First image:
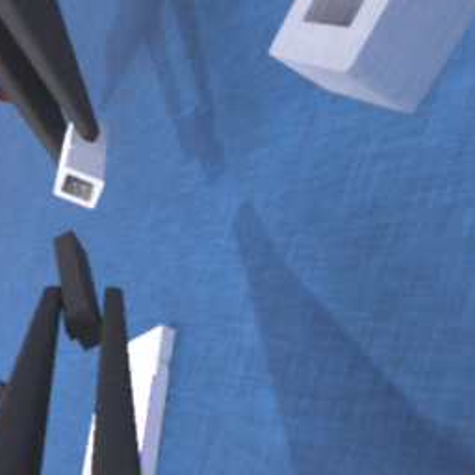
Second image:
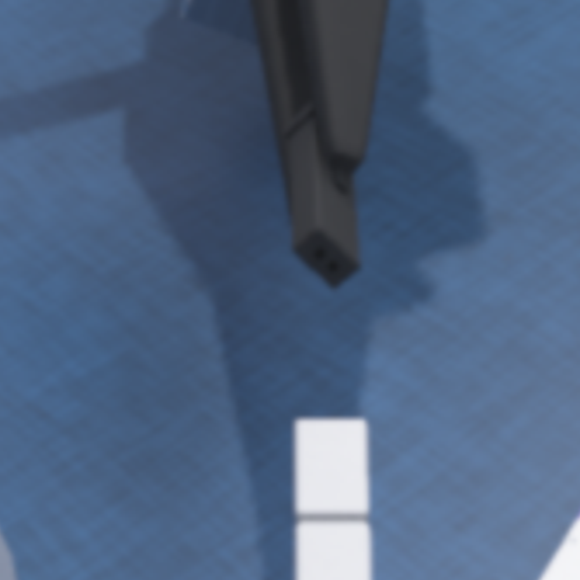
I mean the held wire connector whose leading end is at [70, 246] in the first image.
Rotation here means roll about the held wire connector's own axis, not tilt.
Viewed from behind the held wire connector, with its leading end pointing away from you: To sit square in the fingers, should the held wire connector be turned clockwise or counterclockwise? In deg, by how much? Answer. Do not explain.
clockwise, 25 degrees
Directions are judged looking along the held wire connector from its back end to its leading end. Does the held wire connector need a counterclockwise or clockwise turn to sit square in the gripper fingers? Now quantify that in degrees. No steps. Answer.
clockwise, 25 degrees
